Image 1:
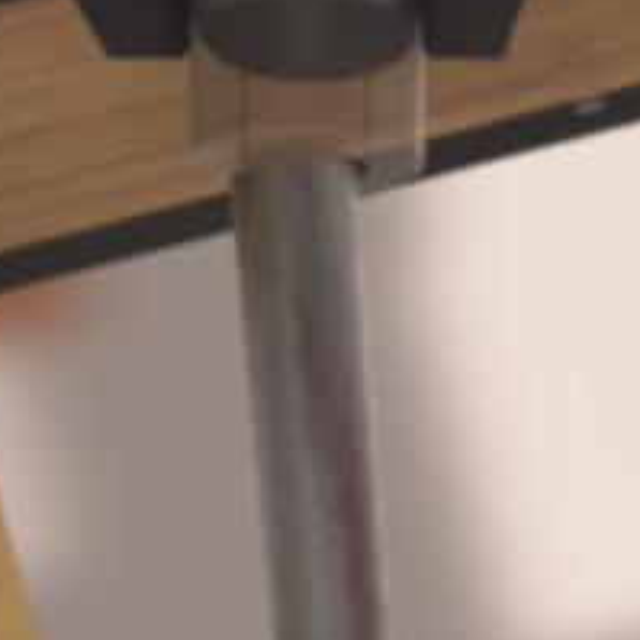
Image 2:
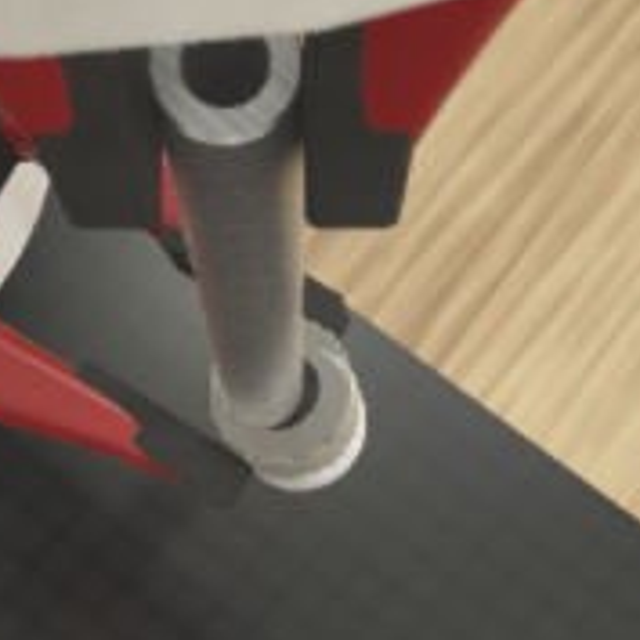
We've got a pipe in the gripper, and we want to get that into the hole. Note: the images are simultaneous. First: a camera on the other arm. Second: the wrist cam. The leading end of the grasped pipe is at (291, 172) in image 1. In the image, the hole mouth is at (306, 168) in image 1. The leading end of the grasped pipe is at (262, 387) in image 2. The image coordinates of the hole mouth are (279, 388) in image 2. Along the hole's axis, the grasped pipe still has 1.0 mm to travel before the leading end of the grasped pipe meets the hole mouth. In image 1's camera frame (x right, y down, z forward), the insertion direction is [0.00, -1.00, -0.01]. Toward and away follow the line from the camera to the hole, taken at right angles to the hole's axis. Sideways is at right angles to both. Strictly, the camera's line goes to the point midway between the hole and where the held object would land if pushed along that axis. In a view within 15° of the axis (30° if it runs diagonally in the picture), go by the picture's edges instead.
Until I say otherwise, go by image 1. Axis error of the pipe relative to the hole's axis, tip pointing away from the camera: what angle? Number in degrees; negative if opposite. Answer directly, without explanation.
-6.4
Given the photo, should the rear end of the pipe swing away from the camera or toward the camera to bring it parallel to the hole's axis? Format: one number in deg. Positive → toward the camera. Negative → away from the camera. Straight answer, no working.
6.4
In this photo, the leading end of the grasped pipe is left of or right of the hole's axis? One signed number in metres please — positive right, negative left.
-0.001
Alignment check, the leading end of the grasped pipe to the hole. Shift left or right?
Right
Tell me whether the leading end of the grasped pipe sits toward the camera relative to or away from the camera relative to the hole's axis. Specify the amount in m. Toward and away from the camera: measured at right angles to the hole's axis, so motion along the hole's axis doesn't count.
0.002 m toward
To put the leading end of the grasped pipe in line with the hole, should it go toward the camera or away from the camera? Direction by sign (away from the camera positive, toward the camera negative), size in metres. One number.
0.002
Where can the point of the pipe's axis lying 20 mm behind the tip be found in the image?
(309, 379)
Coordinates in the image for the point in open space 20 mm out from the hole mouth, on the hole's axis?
(306, 371)
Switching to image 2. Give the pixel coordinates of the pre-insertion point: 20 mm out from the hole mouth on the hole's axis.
(256, 349)
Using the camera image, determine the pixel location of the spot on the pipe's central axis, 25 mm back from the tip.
(256, 334)
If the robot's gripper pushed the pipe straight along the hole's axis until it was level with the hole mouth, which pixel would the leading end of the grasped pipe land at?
(263, 389)
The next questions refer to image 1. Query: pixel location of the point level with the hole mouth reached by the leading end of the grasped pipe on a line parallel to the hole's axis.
(291, 162)
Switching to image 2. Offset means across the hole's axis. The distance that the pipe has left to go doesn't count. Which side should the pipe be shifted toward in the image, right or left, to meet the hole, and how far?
Right, 2 mm
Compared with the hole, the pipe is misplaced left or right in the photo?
Left
